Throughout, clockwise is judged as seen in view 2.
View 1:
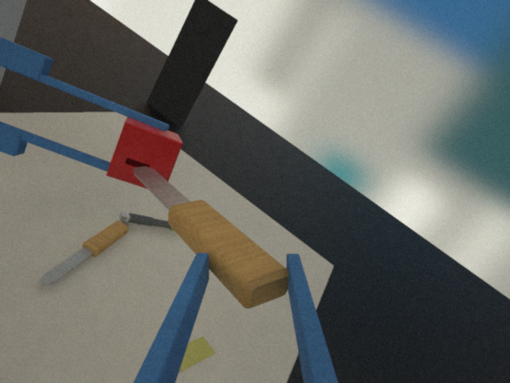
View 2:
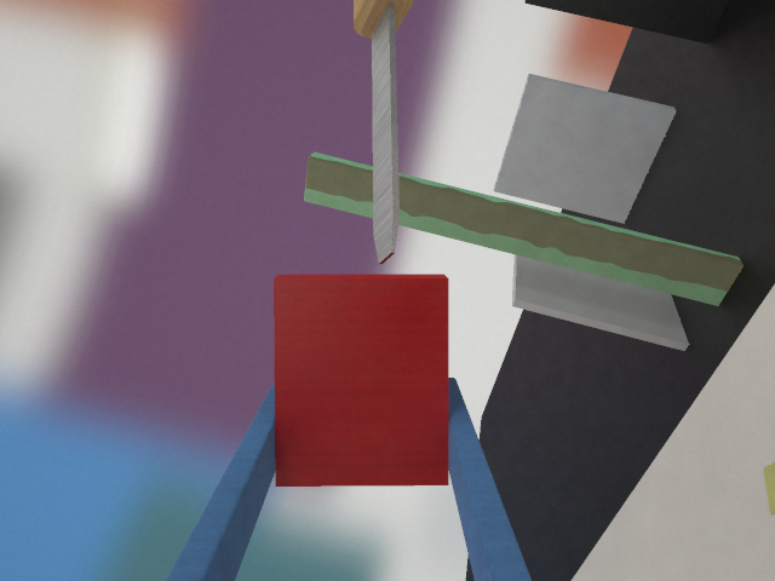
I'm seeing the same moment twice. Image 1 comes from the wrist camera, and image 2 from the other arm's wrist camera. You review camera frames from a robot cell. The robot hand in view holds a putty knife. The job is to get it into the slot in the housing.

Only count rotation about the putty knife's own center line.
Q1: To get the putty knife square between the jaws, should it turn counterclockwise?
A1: No

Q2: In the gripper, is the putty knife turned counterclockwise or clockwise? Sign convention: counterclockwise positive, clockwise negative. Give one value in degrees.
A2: 5

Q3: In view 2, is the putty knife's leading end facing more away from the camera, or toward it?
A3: Toward

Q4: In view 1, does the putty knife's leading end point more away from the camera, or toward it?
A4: Away
